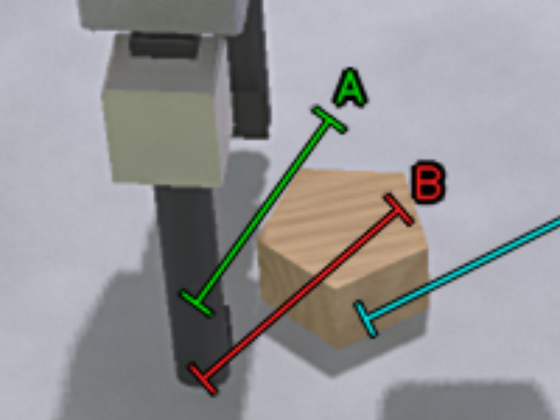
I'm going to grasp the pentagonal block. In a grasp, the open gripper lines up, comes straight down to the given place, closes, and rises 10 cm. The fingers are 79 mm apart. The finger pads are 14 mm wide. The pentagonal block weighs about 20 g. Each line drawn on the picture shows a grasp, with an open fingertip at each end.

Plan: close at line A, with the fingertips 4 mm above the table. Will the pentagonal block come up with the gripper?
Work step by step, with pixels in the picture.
Open fingertips: (196, 303) and (329, 119)
Way in: clear.
Between the pads: nothing. They close 4 mm to the side of it.
Answer: No
